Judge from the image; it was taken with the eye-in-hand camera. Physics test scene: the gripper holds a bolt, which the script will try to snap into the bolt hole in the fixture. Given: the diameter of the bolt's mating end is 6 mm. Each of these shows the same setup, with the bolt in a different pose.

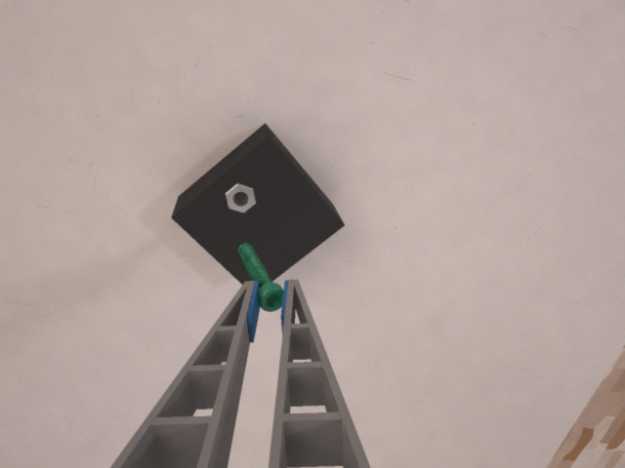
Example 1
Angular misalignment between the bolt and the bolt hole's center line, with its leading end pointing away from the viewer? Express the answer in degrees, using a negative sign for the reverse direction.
0.3
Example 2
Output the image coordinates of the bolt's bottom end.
(245, 249)
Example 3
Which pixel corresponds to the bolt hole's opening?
(240, 199)
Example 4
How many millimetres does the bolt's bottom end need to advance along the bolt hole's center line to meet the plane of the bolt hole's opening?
28.4 mm

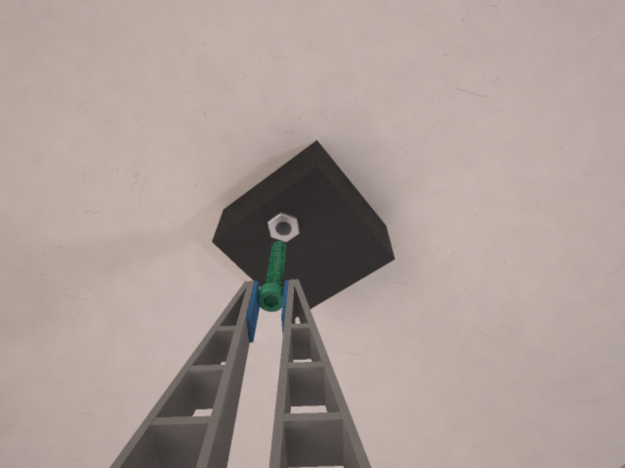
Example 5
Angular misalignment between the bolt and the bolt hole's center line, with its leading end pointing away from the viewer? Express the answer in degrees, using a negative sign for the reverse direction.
7.5
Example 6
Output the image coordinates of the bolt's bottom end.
(279, 246)
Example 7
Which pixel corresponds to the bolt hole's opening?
(283, 228)
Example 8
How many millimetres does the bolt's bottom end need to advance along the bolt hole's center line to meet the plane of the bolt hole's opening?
8.9 mm

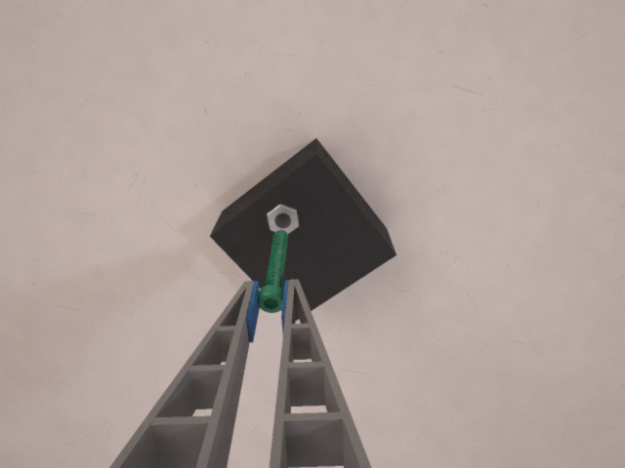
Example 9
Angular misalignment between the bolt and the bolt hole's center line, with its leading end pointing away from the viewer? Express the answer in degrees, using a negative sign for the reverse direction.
-9.1
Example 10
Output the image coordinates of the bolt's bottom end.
(281, 235)
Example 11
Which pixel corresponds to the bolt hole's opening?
(282, 220)
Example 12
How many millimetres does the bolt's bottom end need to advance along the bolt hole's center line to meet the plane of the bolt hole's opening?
7.6 mm

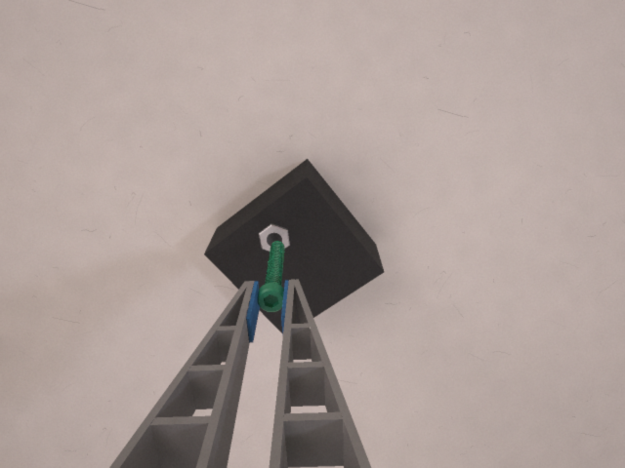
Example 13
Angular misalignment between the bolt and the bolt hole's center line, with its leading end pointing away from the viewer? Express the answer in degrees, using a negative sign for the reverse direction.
0.3
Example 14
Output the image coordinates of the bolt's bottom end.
(277, 247)
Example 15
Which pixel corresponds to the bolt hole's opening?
(274, 240)
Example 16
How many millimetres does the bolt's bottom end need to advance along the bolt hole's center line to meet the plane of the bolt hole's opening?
10.7 mm

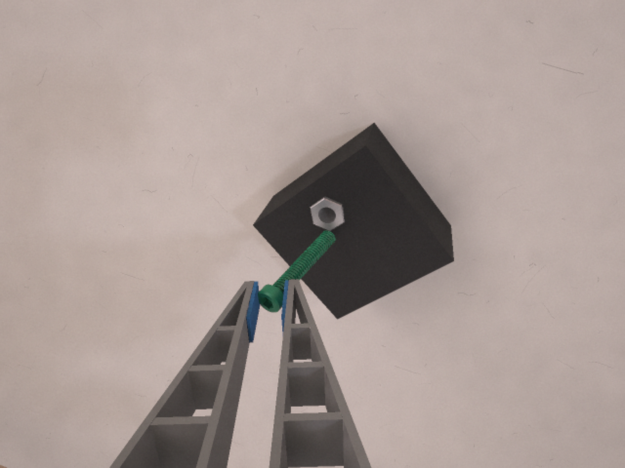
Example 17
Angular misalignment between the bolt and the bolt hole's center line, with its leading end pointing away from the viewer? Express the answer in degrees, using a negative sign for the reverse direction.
-14.6
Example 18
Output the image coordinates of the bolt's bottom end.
(329, 236)
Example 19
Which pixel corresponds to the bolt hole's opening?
(327, 215)
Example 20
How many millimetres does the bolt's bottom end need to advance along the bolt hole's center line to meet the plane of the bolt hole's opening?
1.7 mm

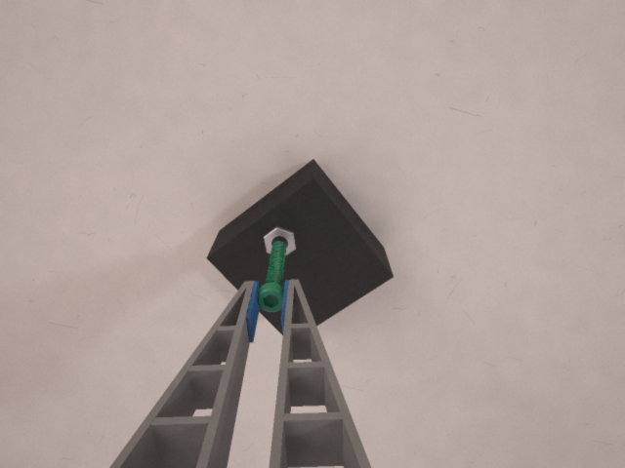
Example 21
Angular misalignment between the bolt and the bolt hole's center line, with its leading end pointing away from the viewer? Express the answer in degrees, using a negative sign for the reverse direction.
0.0
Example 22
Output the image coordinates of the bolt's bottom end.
(279, 246)
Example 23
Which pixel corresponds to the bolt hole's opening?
(279, 243)
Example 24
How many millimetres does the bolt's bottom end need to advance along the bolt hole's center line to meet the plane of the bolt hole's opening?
3.1 mm

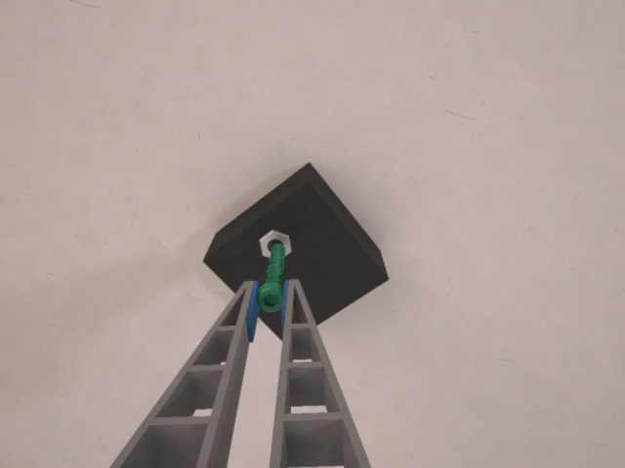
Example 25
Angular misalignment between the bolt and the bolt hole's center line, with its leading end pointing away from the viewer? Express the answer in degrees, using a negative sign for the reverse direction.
2.3
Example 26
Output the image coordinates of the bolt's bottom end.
(278, 249)
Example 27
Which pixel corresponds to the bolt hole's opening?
(275, 246)
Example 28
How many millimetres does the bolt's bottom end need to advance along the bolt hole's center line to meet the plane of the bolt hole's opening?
3.3 mm

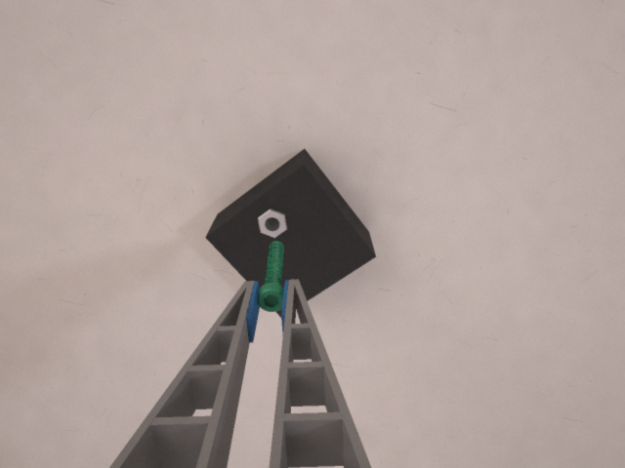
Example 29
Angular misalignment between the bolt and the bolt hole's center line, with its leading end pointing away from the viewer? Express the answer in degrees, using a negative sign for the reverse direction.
0.4
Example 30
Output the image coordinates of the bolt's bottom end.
(276, 247)
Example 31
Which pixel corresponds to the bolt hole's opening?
(272, 224)
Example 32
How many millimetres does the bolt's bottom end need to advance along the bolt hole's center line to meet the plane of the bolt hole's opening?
23.6 mm
